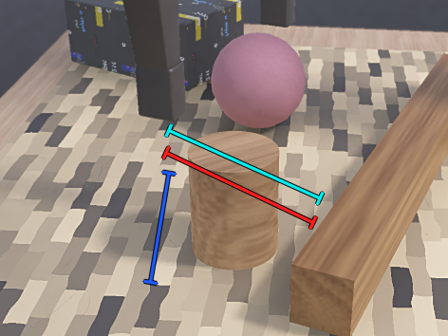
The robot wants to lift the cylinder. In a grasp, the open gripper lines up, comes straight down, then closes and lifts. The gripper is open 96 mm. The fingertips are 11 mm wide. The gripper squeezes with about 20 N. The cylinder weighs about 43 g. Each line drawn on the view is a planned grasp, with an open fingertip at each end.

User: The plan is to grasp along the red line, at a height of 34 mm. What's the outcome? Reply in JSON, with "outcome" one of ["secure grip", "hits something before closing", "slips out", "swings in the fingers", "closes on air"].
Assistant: {"outcome": "secure grip"}
